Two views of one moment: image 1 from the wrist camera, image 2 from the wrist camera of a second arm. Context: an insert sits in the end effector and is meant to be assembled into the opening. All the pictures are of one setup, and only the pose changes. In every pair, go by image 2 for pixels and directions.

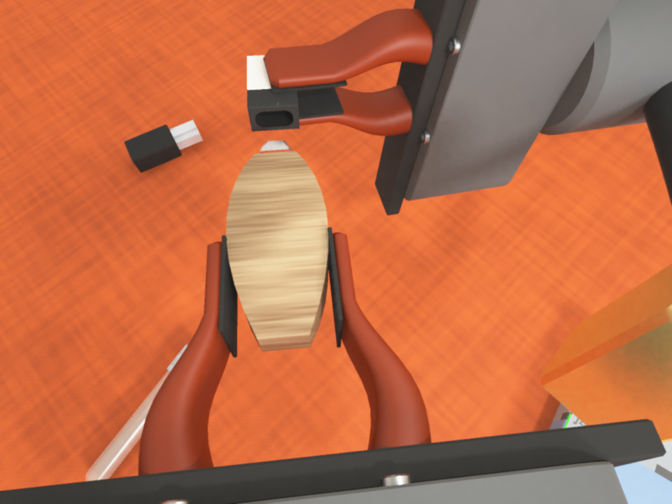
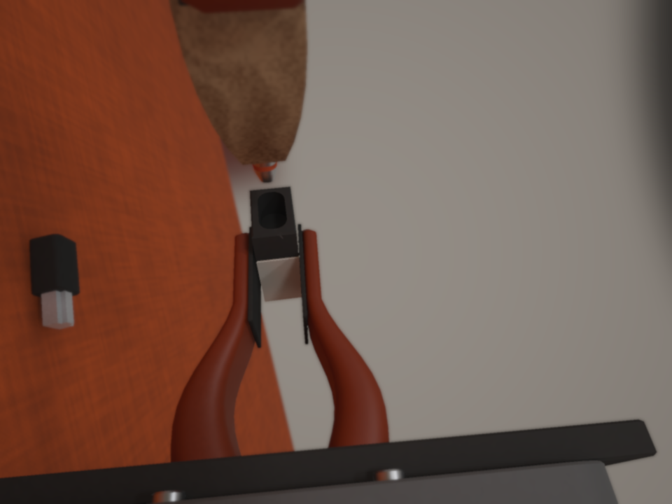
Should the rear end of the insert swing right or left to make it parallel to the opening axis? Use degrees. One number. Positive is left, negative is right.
0
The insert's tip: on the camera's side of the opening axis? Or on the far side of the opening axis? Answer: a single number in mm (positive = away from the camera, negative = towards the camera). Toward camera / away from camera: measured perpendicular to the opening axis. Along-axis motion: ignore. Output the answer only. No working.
0.0
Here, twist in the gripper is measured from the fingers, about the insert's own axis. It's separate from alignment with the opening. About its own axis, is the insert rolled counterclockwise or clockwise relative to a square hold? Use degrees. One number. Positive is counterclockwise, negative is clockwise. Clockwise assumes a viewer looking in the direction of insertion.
0
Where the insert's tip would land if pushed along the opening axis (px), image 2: (271, 209)
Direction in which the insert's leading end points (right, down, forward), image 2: [-0.01, 0.64, 0.77]

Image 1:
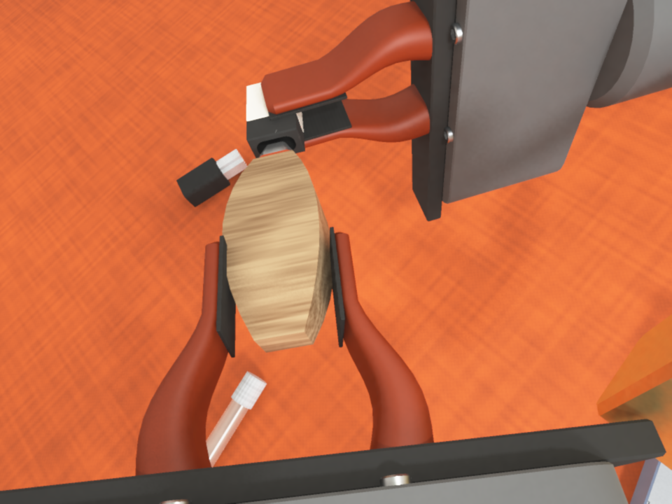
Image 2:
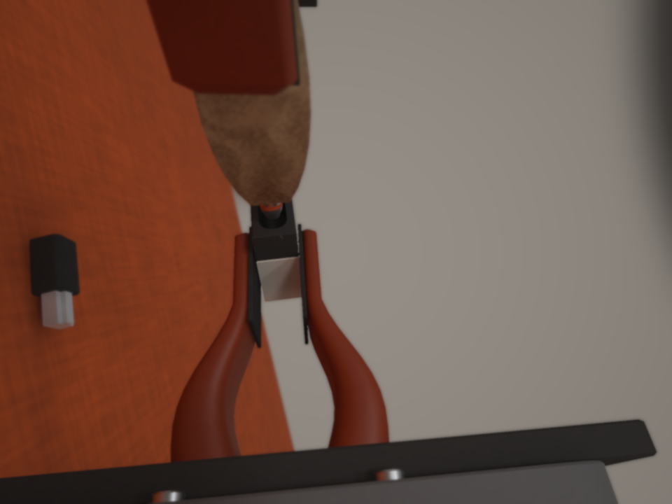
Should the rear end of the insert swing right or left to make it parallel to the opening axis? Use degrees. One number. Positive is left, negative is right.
0
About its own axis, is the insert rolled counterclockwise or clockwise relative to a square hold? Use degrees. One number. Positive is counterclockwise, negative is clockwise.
13
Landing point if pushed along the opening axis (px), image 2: (272, 209)
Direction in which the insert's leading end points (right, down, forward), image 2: [-0.01, 0.64, 0.77]

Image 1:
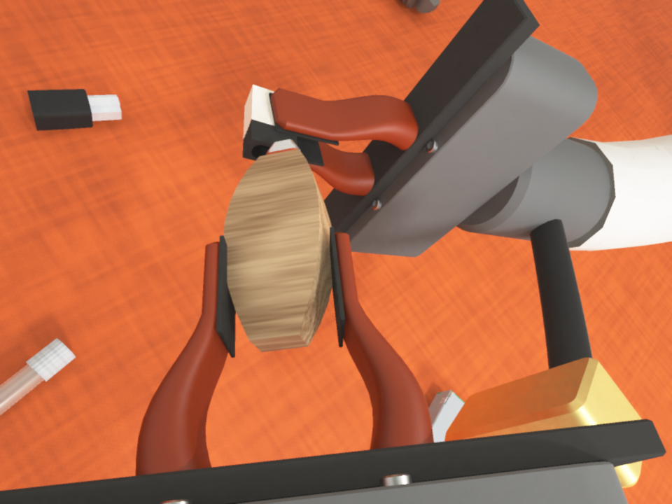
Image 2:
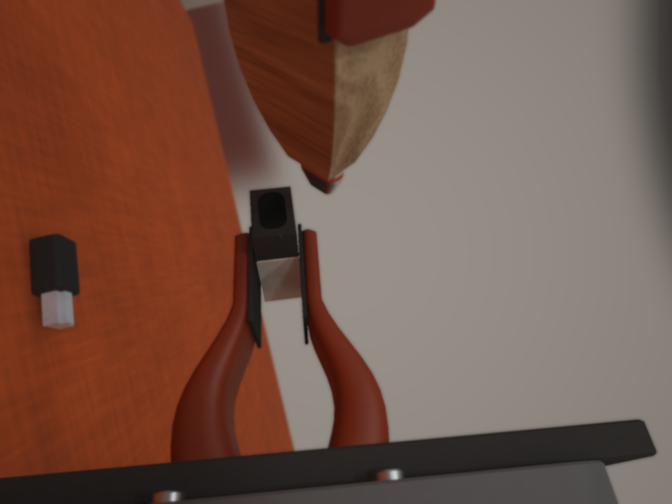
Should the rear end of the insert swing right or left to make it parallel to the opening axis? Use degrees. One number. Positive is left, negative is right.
-1
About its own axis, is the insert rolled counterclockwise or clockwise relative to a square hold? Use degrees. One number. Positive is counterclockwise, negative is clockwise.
13
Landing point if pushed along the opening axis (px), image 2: (322, 206)
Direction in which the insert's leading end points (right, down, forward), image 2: [0.01, 0.66, 0.75]

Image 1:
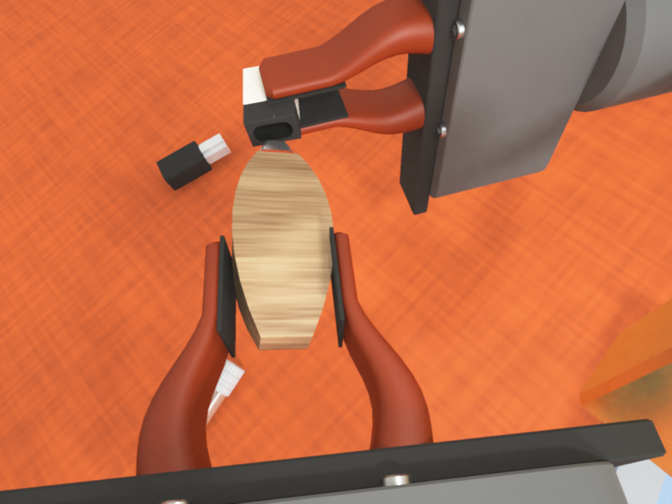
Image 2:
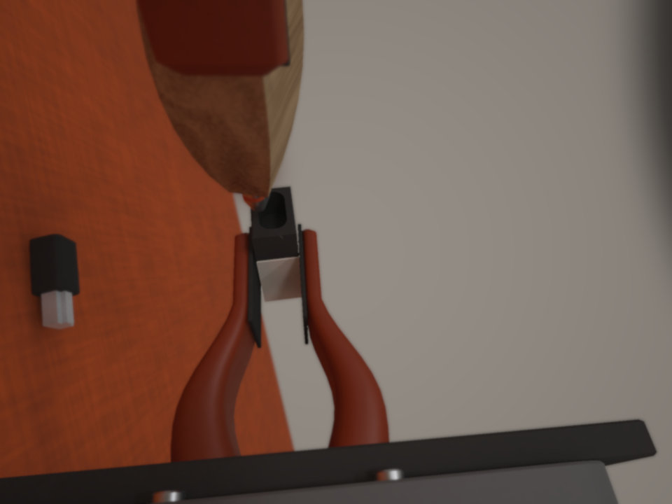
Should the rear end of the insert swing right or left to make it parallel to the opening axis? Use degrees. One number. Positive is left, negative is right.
0
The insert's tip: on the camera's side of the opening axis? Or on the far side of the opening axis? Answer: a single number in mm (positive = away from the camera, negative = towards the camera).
0.0
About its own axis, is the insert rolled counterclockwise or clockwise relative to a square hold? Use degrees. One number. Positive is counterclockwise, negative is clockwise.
-11
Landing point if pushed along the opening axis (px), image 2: (262, 211)
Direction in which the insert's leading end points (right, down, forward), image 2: [-0.01, 0.64, 0.77]

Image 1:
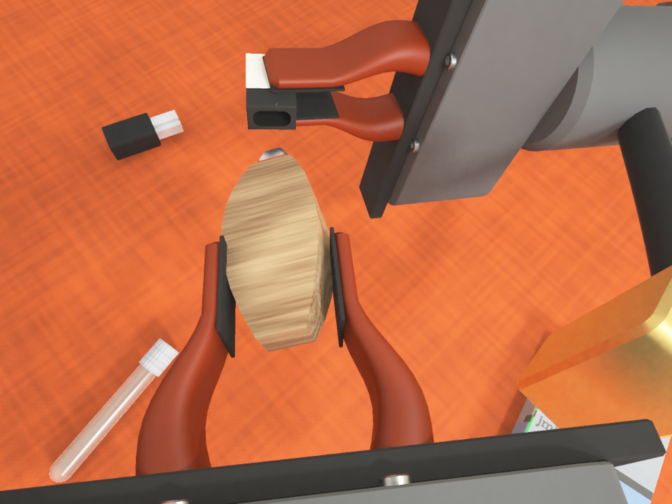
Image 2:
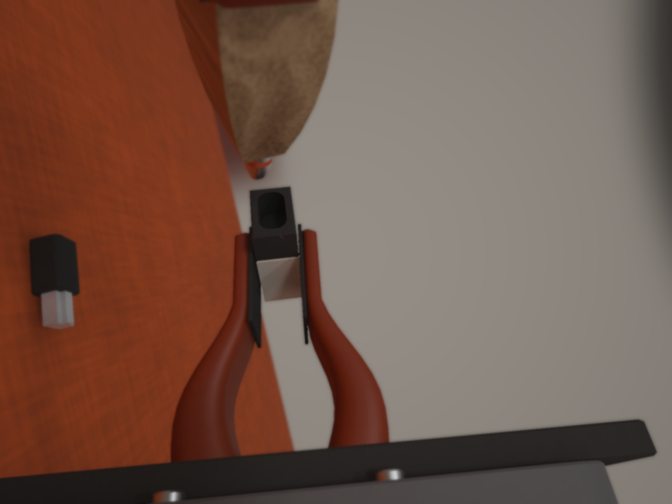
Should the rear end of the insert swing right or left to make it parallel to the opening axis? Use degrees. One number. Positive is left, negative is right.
6
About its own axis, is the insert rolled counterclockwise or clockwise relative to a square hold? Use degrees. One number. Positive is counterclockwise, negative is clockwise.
14
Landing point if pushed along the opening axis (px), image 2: (261, 211)
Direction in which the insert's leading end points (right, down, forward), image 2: [-0.11, 0.63, 0.77]

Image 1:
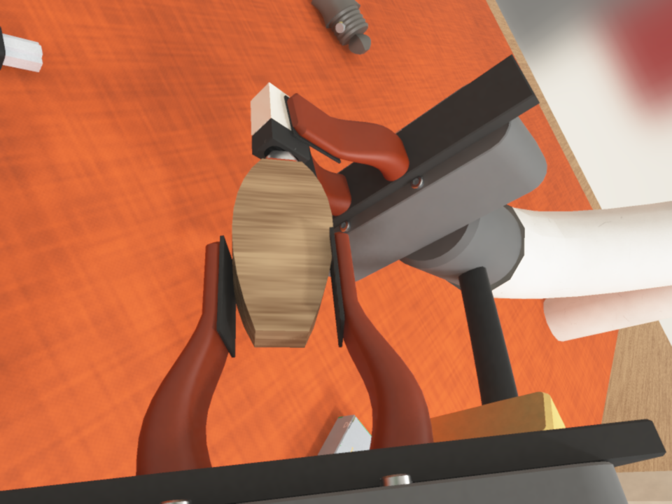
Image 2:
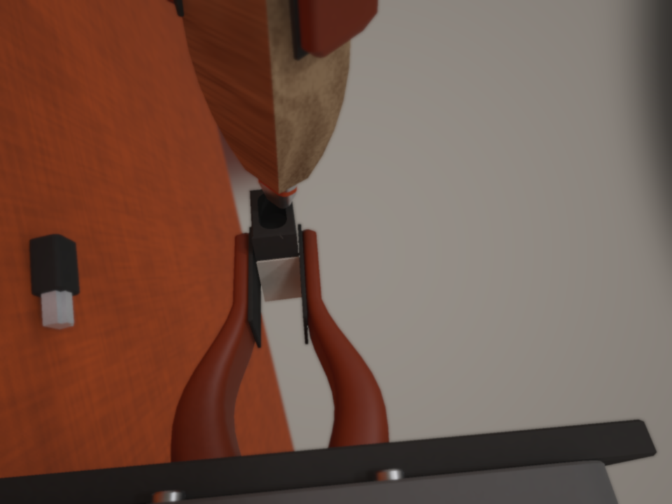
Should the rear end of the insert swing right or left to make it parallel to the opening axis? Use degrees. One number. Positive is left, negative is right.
2
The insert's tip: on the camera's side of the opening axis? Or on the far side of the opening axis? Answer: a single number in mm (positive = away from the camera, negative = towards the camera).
1.5
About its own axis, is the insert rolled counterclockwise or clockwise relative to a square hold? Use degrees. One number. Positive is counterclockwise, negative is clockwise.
-10
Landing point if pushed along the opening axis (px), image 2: (278, 203)
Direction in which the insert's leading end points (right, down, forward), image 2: [-0.03, 0.71, 0.70]
